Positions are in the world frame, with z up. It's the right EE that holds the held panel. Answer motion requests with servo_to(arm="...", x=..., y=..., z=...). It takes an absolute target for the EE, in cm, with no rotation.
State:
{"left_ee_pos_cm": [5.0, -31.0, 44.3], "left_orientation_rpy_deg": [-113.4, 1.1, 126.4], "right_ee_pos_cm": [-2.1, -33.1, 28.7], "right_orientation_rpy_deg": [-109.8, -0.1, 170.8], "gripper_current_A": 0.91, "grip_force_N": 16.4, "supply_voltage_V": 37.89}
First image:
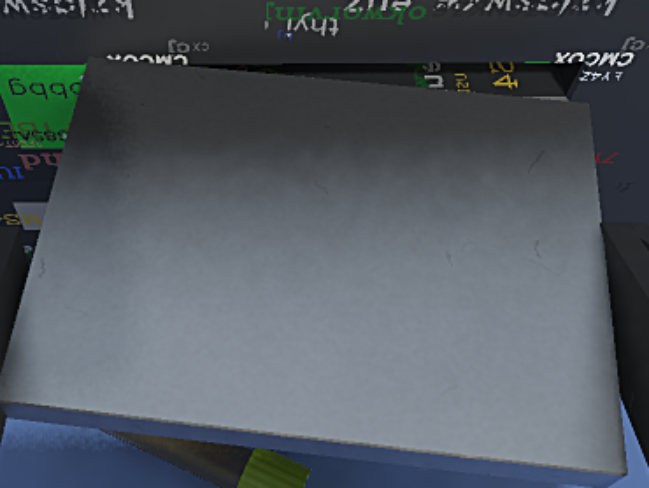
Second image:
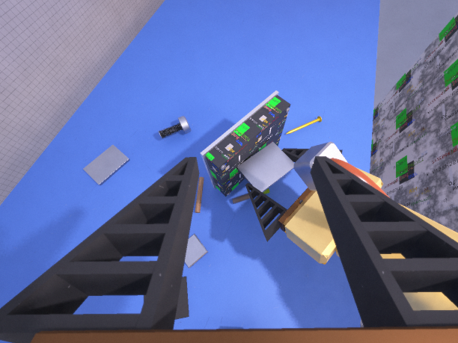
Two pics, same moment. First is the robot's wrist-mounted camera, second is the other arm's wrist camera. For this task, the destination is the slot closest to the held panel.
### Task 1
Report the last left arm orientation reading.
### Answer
[-113.4, 1.1, 126.4]
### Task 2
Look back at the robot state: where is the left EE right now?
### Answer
[5.0, -31.0, 44.3]
